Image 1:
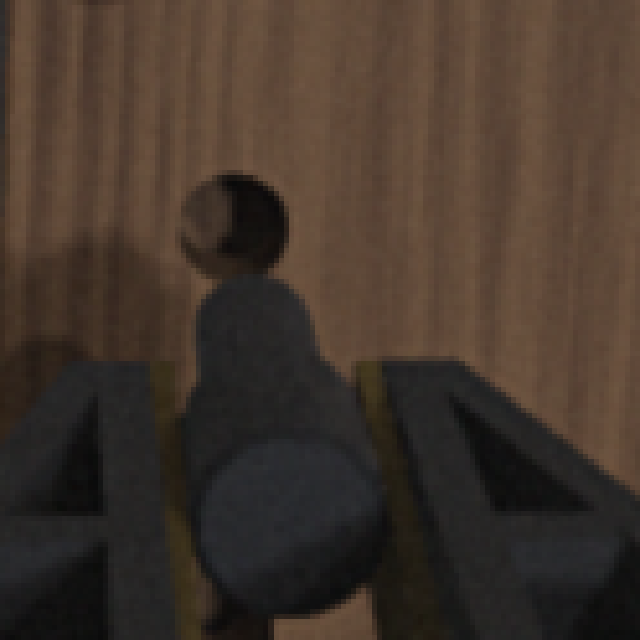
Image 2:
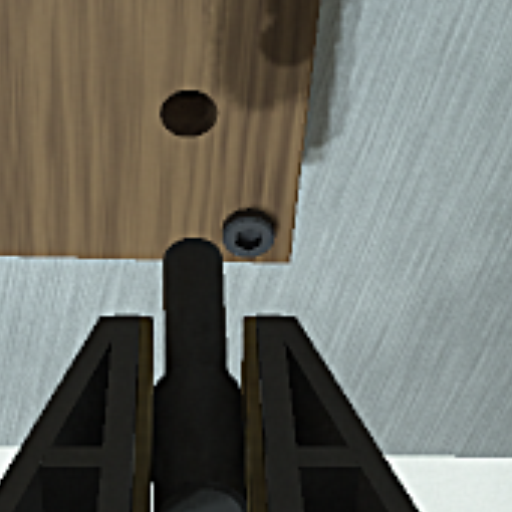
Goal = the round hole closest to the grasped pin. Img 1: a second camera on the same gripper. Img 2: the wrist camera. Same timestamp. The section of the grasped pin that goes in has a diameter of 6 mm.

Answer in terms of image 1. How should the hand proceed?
It's lined up and straight, so guide it straight in.
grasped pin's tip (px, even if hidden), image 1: (252, 329)
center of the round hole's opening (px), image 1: (233, 228)
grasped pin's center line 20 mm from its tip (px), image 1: (272, 435)
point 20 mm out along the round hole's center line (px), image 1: (251, 310)
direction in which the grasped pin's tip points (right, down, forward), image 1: [0.01, -0.12, 0.99]
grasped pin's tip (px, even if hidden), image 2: (192, 257)
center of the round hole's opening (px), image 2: (188, 113)
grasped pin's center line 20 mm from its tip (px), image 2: (196, 400)
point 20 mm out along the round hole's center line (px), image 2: (190, 229)
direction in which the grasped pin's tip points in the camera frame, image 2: [-0.02, -0.72, 0.70]
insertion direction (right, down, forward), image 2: [-0.01, -0.72, 0.70]
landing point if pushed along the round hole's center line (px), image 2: (190, 114)
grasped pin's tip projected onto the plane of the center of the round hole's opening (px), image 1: (230, 228)
